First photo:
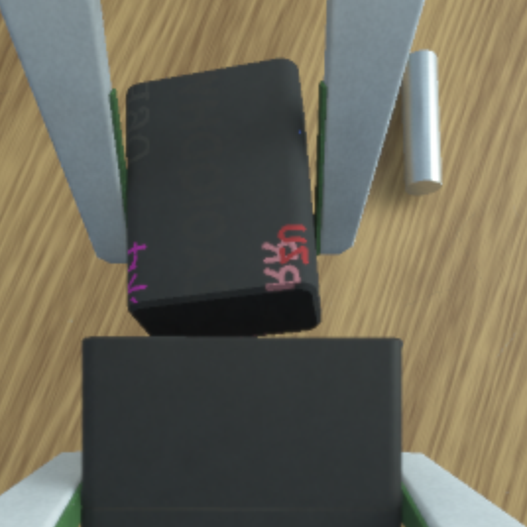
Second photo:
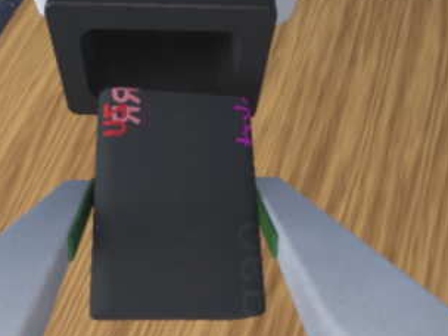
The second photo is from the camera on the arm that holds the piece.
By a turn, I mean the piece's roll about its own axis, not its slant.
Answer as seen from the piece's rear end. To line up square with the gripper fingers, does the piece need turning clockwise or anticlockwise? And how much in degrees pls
anticlockwise, 11°

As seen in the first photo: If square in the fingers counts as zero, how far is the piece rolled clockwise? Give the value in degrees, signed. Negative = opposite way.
-11

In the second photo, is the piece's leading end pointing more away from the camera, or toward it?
away
